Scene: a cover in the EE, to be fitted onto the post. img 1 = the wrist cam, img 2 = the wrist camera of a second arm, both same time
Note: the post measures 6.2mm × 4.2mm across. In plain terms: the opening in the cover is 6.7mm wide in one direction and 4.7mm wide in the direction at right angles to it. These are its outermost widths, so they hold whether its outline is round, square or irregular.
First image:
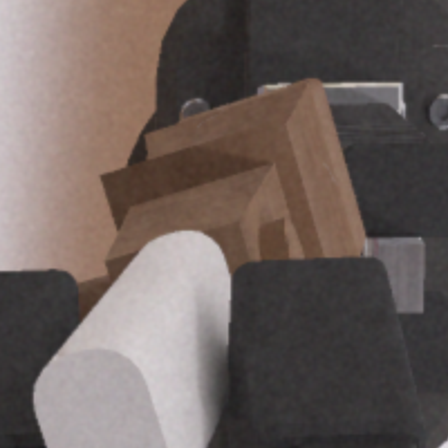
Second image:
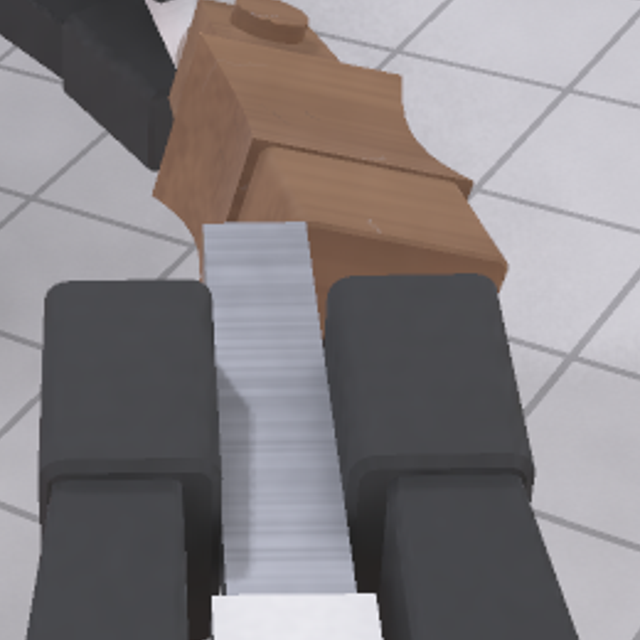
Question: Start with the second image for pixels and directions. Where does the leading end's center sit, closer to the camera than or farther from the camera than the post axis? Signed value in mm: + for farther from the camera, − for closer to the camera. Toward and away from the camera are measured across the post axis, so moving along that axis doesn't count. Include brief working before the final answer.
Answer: Leading end at x=376, y=328, post at x=253, y=252
Gap along the axis ≈ 9.7 mm
Pushed straight on, it lands at x=390, y=407
Its miss has a component of 173.3 px farther from the camera
Scale that way ≈ 13.39 px/mm
Offset = 173.3 / 13.39 = 12.9 mm
Answer: 12.9
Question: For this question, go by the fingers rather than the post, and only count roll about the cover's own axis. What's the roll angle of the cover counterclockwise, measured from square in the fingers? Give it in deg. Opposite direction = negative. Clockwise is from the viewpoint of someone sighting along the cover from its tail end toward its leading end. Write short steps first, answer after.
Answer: Across its leading end, its midline runs from x=270, y=309 to x=479, y=346
Square in the fingers, that would run from x=265, y=338 to x=486, y=318
So it's rolled about 17° counterclockwise
Answer: 17
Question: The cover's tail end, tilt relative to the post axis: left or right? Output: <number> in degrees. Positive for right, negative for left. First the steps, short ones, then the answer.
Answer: Leading end at x=376, y=328
50 mm back along its center line: x=235, y=58
If it were straight, that would be at x=322, y=20
The difference has a component of 91.4 px left
At about 11.69 px/mm, that's 91.4 / 11.69 = 7.8 mm
Its tail end leans asin(7.8 / 50) = 9° that way, so its leading end points right
Answer: -9
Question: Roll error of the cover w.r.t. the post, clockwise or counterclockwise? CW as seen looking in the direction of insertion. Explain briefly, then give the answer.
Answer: Across its leading end, its midline runs from x=270, y=309 to x=479, y=346
Matched to the post, that would run from x=265, y=338 to x=486, y=317
So it's rolled about 17° counterclockwise
Answer: counterclockwise
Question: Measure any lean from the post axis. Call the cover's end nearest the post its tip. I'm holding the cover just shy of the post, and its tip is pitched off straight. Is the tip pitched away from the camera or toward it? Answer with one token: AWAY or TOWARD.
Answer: TOWARD
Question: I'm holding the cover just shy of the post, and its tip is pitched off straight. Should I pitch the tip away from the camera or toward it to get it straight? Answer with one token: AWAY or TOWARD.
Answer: AWAY
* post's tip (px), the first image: x=400, y=278
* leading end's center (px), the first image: x=270, y=182
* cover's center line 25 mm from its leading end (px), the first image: x=236, y=237
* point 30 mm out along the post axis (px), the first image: x=408, y=302
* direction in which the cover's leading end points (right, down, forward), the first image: [0.26, -0.34, 0.91]
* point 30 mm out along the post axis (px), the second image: x=233, y=44
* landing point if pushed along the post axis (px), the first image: x=274, y=180
